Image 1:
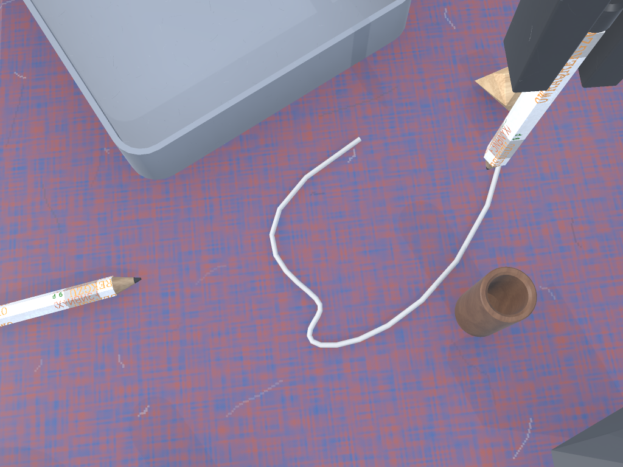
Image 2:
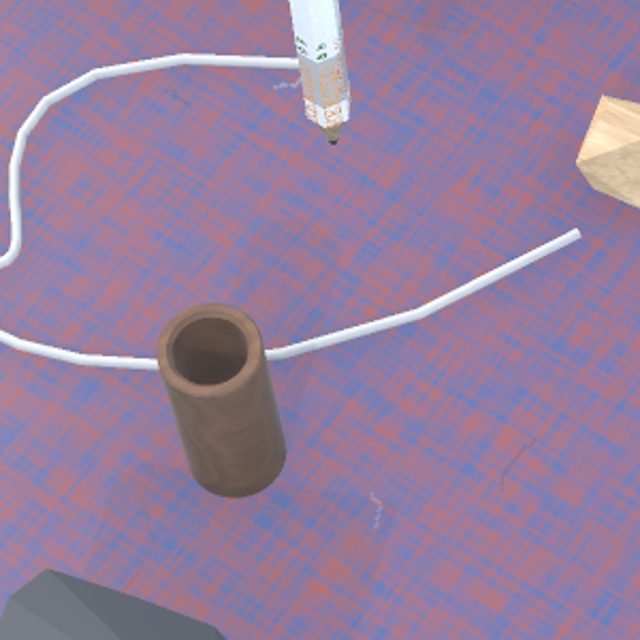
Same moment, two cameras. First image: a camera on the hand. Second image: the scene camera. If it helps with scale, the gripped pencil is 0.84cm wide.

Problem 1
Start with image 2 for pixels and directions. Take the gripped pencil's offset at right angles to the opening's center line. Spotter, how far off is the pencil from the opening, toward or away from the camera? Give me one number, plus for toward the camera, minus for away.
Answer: -29.9 mm
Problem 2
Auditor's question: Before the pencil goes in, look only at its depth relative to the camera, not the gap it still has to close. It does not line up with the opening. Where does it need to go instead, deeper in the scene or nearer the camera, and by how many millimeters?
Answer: Nearer the camera, 29.9 mm
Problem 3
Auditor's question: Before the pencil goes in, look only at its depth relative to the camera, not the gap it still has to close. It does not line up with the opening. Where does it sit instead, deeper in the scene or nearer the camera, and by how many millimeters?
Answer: Deeper in the scene, 29.9 mm
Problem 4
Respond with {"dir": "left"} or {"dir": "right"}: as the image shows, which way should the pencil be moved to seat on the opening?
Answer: {"dir": "left"}
